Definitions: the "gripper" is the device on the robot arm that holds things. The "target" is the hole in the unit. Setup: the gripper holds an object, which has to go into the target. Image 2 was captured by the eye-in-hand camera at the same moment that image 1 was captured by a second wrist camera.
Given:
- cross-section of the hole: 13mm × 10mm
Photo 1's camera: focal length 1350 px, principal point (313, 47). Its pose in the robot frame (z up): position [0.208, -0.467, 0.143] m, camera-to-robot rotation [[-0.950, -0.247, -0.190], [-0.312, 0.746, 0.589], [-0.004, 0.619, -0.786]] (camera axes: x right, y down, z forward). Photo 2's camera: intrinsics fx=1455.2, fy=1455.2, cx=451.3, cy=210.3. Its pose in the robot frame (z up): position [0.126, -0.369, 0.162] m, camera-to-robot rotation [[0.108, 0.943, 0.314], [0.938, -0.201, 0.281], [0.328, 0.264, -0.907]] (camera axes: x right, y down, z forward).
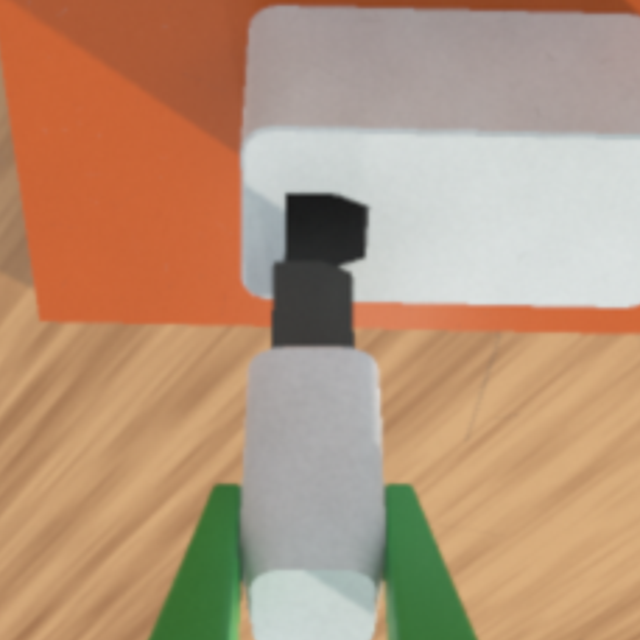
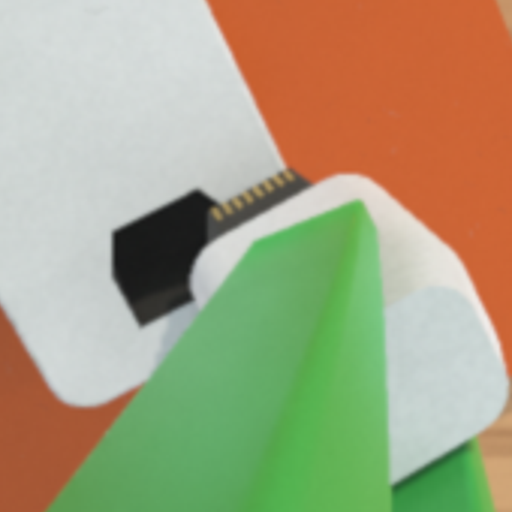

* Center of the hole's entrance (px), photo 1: (326, 231)
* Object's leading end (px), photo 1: (313, 294)
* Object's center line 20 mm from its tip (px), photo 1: (313, 431)
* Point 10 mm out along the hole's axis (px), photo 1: (326, 295)
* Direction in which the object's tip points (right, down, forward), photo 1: [0.00, -0.62, 0.79]
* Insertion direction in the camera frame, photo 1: [0.00, -0.62, 0.79]
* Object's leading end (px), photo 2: (270, 230)
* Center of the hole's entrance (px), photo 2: (178, 254)
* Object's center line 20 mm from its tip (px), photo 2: (321, 296)
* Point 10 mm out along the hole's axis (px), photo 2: (195, 286)
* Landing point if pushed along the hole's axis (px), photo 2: (265, 223)
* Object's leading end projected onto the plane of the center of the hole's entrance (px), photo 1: (313, 280)

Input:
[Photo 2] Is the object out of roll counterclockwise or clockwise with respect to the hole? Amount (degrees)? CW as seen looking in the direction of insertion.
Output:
2° counterclockwise

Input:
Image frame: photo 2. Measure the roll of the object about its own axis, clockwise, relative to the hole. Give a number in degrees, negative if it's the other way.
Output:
-2

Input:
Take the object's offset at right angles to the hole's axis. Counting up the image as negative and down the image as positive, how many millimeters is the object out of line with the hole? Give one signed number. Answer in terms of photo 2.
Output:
-2 mm

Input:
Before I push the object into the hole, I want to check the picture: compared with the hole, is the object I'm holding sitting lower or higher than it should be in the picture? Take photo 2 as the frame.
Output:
higher
